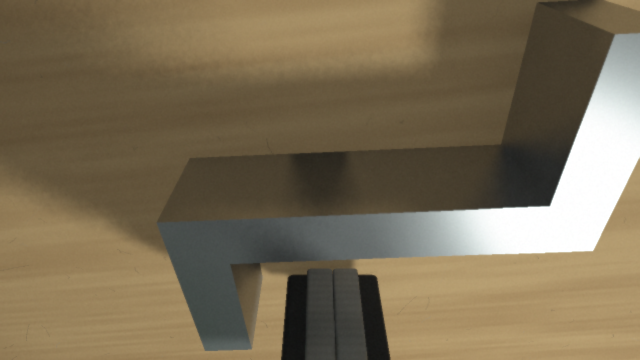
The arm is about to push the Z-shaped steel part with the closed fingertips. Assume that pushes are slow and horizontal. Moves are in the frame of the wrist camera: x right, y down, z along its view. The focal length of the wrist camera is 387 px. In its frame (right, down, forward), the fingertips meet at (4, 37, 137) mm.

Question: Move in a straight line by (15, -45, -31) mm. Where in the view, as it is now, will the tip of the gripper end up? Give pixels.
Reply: (389, 151)

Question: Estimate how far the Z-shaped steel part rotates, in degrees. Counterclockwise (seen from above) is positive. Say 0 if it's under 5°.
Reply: 0
